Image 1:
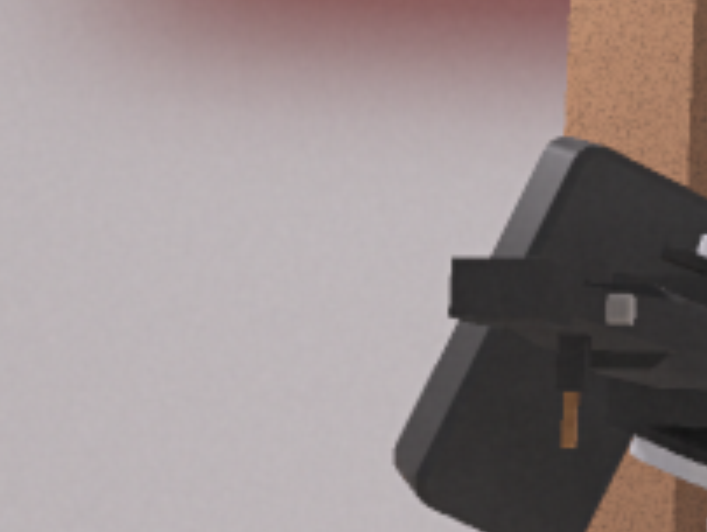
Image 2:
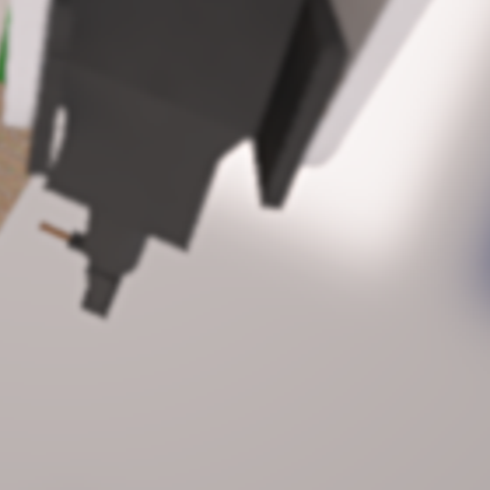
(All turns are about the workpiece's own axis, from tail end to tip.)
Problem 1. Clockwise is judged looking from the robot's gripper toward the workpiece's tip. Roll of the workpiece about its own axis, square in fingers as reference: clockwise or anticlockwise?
Clockwise
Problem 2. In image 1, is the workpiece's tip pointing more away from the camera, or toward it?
Toward
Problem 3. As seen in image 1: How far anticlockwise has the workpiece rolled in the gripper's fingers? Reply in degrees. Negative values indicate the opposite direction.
18
